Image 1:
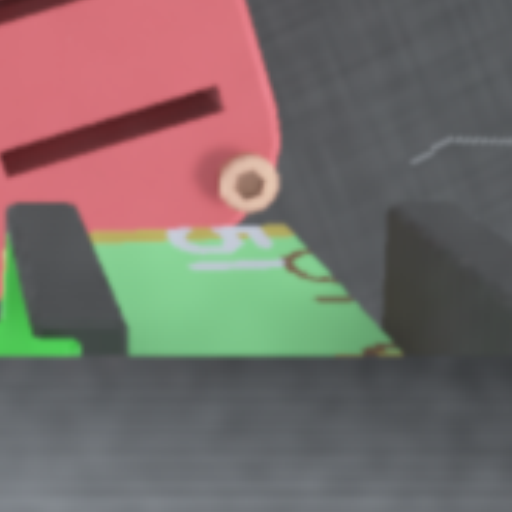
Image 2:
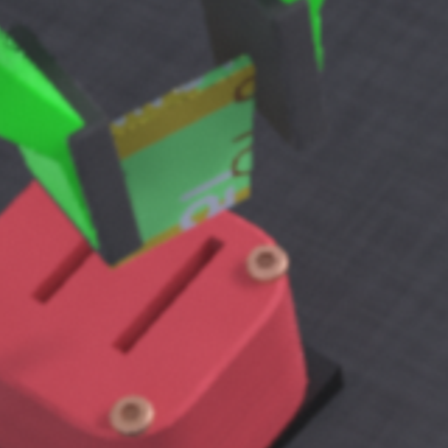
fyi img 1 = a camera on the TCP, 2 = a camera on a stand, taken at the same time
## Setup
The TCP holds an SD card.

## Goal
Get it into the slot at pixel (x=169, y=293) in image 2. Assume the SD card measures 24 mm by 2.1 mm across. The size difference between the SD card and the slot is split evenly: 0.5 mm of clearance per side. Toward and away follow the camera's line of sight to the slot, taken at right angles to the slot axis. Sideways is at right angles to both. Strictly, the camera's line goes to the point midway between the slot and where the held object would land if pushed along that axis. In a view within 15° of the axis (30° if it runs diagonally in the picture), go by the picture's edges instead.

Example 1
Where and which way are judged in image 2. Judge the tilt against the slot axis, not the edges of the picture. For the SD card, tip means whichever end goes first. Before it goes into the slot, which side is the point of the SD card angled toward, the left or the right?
It's angled toward the left.

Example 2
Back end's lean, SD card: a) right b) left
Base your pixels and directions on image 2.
a

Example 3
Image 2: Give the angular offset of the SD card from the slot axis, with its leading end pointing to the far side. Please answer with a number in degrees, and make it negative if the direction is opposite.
4

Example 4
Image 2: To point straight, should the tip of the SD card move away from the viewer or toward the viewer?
toward

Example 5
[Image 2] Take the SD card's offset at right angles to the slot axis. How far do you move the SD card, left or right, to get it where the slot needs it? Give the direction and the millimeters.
3.7 mm left

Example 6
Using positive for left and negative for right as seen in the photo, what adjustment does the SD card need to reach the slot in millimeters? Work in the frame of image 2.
+3.7 mm

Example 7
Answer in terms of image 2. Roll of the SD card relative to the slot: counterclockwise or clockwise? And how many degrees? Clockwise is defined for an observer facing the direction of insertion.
18° clockwise

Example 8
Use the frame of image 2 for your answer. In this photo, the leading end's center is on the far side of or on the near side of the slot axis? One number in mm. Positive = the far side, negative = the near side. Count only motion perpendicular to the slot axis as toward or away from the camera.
-4.5
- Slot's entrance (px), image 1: (111, 131)
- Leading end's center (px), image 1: (160, 238)
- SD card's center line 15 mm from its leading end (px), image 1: (208, 309)
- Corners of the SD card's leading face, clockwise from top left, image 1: (36, 233), (284, 224), (282, 244), (35, 253)
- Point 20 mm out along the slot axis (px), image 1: (140, 176)
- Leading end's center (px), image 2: (176, 228)
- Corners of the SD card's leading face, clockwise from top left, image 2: (103, 260), (240, 187), (248, 196), (111, 271)
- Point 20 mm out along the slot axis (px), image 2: (148, 218)
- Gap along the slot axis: 22.0 mm
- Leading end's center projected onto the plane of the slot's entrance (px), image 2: (198, 311)
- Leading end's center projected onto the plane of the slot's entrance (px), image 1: (126, 181)
